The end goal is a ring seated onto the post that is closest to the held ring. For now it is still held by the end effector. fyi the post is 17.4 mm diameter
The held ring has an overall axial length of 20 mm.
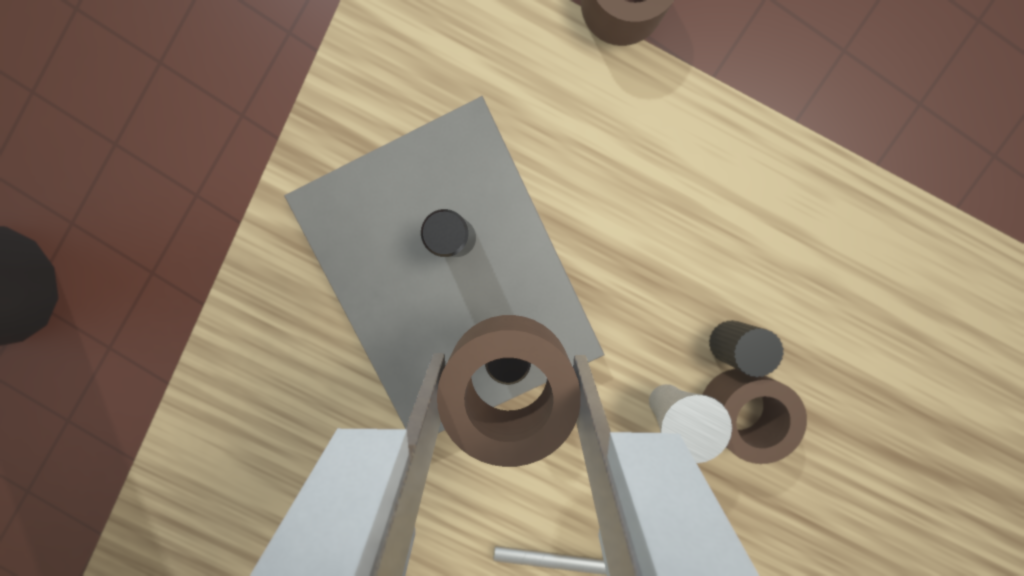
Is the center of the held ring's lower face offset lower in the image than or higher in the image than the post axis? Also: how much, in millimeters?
higher, 2.2 mm
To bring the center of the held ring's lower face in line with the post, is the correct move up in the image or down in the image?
down
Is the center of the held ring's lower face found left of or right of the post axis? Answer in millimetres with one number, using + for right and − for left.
0.6
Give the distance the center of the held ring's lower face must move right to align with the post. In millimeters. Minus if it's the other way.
-0.6
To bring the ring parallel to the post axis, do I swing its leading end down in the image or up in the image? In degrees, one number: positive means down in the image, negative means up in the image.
4
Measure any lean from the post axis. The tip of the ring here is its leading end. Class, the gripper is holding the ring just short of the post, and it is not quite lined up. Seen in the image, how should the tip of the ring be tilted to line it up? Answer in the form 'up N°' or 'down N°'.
down 4°
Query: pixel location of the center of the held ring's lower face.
(509, 374)
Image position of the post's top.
(507, 362)
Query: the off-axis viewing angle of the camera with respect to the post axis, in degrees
14°
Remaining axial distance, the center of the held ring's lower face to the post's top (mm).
Can't tell exactly when looking along the axis: probably 17 to 34 mm. A look from the side would help.
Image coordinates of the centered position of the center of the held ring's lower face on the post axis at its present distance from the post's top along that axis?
(507, 381)
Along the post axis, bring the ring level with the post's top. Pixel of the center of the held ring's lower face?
(509, 357)
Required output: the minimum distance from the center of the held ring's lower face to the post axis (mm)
2.2 mm
